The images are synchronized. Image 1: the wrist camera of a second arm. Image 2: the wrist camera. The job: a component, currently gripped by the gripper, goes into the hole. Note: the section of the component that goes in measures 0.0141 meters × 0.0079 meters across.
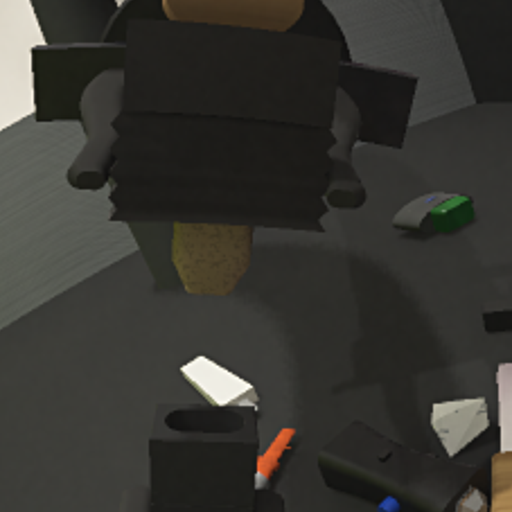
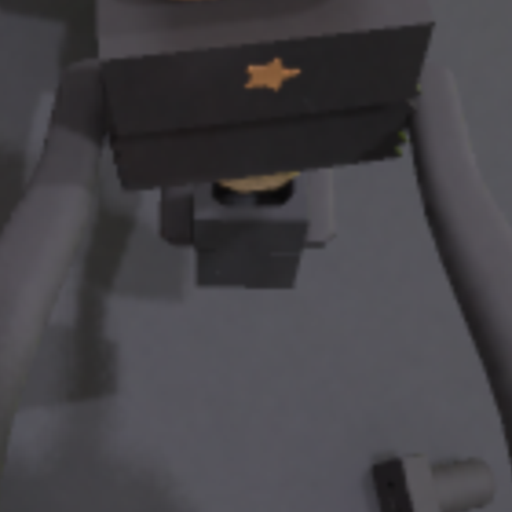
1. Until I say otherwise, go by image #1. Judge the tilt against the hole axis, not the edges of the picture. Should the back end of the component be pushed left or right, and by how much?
Left, 2°
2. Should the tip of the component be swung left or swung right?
It should be swung right.
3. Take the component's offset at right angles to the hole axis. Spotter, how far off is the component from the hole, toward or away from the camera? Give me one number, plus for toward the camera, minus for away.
-9.4 mm
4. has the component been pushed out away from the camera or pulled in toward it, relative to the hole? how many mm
pushed out away from the camera, 9.4 mm
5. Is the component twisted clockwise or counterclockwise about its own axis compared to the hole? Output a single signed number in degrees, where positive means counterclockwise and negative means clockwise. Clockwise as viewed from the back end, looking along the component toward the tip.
+8
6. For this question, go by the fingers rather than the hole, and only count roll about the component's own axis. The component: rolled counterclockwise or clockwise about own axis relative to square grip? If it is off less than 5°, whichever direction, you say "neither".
counterclockwise
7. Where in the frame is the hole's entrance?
[204, 420]
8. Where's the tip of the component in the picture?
[208, 291]
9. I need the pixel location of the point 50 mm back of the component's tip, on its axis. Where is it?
[230, 18]
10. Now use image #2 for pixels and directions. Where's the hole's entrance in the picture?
[251, 184]
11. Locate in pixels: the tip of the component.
[256, 175]
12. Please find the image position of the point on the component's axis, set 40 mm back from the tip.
[257, 15]
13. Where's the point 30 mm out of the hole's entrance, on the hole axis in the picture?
[259, 93]
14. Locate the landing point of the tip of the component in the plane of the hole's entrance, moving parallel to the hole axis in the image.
[251, 234]
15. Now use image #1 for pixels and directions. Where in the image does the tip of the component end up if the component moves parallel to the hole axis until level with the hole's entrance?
[205, 397]
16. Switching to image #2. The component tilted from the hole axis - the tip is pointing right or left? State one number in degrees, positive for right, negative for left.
+2
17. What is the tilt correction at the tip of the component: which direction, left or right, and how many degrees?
Left, 2°
